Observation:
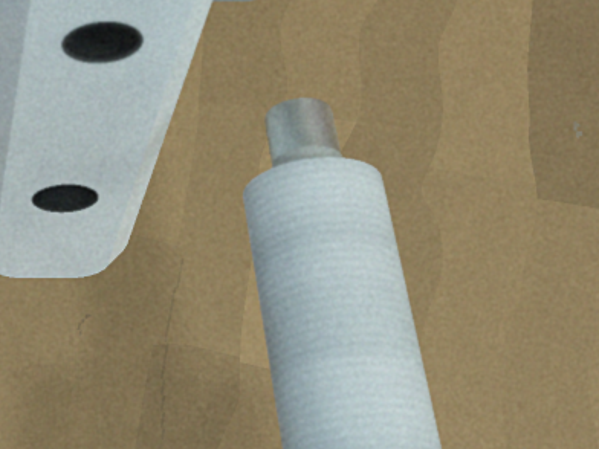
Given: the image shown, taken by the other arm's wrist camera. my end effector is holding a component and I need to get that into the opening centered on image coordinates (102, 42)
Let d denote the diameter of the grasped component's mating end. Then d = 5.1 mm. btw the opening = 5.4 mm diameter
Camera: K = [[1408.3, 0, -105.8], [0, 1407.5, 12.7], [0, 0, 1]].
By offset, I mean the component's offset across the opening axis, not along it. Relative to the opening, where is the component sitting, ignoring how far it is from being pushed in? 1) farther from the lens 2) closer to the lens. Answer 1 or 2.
1

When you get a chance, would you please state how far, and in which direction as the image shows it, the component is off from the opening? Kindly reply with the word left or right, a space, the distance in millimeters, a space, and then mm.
right 13 mm

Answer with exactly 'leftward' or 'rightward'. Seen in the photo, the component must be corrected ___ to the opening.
leftward
